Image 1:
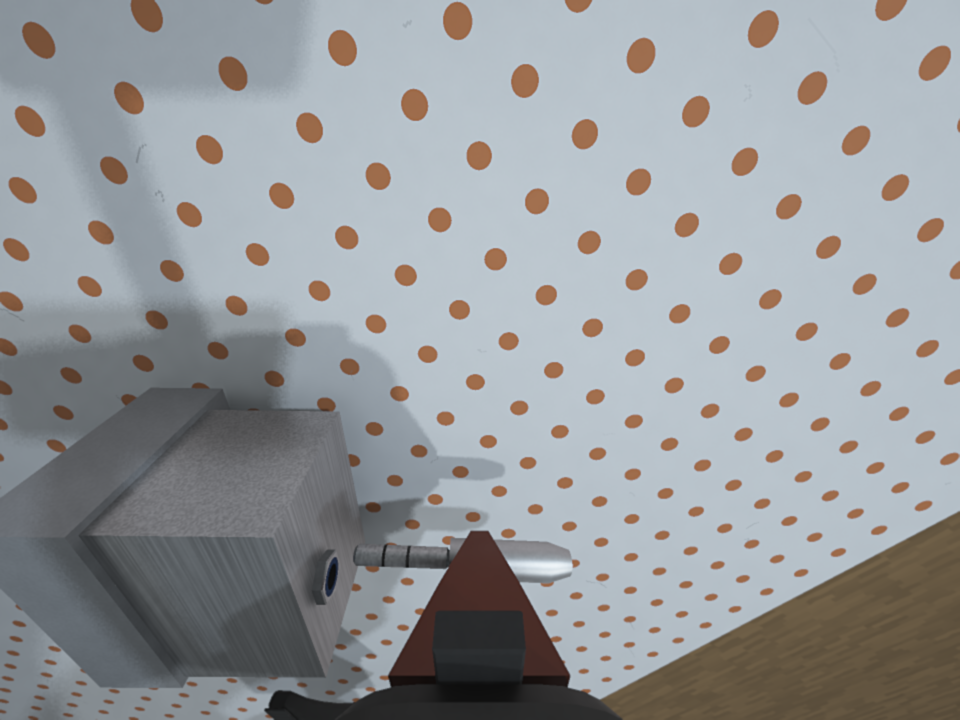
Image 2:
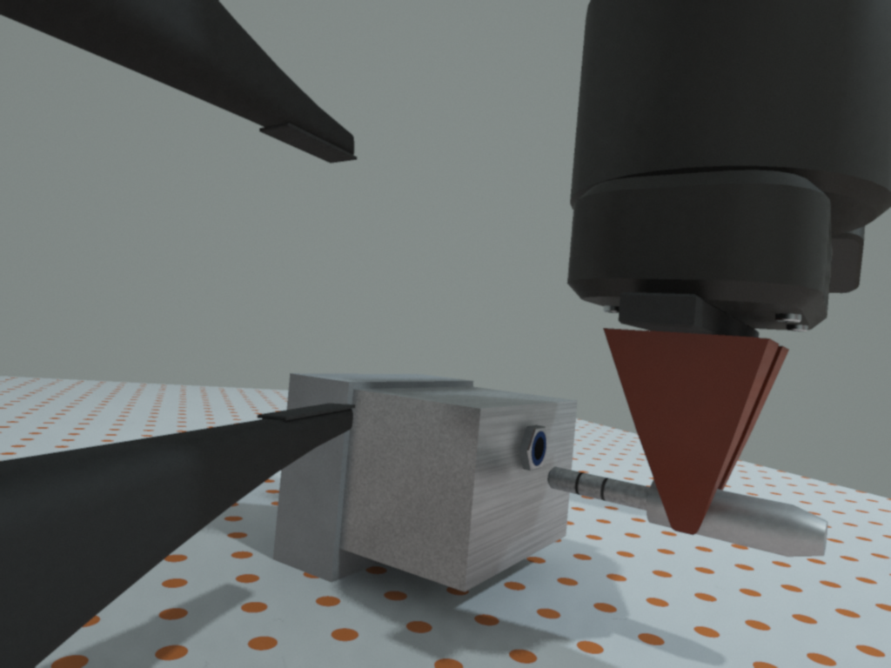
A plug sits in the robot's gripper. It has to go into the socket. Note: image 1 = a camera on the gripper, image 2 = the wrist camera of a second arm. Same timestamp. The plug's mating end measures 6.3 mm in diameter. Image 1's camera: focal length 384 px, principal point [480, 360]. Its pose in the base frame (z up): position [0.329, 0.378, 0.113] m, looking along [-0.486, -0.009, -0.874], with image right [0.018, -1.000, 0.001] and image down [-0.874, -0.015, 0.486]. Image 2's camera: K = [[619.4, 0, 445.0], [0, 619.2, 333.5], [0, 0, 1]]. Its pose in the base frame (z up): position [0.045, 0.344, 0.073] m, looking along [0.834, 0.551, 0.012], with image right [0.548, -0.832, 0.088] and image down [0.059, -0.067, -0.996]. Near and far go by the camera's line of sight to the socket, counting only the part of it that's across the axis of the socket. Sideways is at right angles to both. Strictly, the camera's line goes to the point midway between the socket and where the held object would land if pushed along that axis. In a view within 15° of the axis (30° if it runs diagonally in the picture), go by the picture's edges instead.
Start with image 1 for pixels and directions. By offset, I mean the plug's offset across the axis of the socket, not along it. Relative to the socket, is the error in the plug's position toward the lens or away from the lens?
Away from the lens
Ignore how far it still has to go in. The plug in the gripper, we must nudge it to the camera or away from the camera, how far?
To the camera, 4.5 mm.
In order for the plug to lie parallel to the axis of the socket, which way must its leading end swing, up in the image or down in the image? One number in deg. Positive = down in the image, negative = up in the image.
+1.4
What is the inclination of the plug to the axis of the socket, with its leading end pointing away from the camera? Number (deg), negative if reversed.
-2.5
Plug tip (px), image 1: [355, 554]
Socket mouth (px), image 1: [331, 576]
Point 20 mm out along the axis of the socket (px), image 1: [398, 577]
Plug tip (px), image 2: [550, 476]
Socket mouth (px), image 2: [539, 448]
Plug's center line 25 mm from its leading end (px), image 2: [635, 495]
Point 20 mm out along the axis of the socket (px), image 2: [604, 460]
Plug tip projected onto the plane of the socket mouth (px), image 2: [536, 473]
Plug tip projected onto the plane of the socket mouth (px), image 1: [340, 554]
